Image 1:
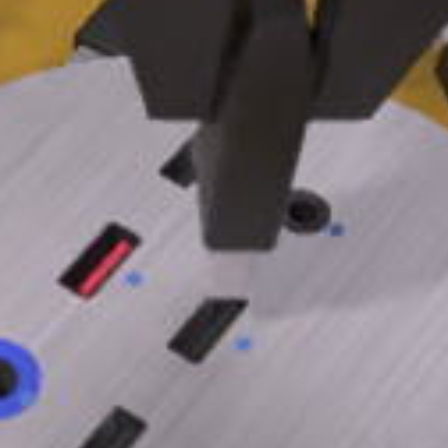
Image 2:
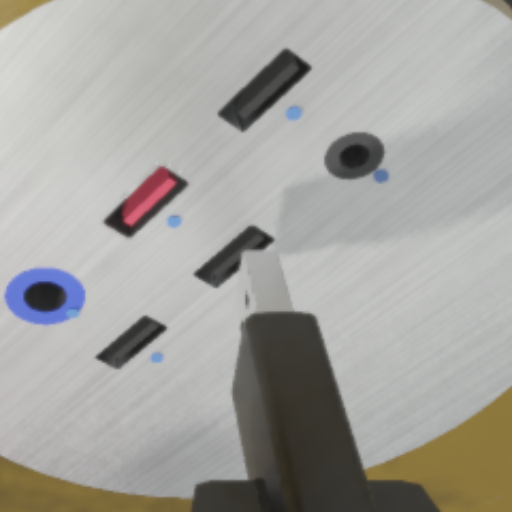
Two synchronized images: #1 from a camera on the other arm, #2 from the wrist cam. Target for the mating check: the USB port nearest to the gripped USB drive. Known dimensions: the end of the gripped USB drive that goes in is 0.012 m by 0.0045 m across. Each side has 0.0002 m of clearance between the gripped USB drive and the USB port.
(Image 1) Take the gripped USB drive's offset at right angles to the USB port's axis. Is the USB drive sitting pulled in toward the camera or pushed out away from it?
Pushed out away from the camera, 3.8 mm.
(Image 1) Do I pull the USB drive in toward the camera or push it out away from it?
Pull it in toward the camera, 3.8 mm.
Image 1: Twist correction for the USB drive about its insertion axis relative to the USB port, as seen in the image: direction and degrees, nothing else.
clockwise 37°
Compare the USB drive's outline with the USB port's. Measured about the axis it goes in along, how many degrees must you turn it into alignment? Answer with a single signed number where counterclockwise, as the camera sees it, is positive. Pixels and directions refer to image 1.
-37 degrees
